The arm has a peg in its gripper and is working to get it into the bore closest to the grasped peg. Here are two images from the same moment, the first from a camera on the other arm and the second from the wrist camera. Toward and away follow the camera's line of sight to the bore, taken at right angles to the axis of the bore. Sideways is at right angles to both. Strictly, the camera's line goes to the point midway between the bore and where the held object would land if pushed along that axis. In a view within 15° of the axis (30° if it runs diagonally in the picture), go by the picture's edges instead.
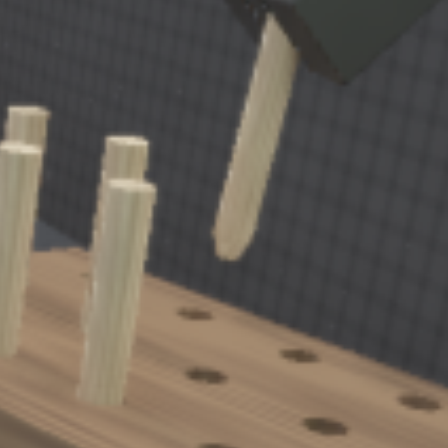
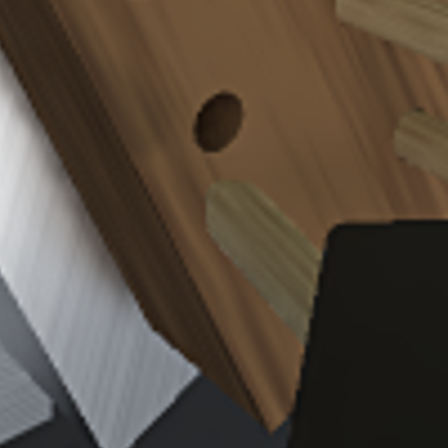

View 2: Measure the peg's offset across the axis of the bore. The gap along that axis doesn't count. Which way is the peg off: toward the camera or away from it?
Toward the camera, 3 mm.
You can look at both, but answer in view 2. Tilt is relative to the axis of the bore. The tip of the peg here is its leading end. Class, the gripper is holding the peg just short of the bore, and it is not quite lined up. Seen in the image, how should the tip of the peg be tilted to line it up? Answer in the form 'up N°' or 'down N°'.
down 8°
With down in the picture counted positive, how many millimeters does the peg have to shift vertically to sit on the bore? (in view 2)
-7 mm
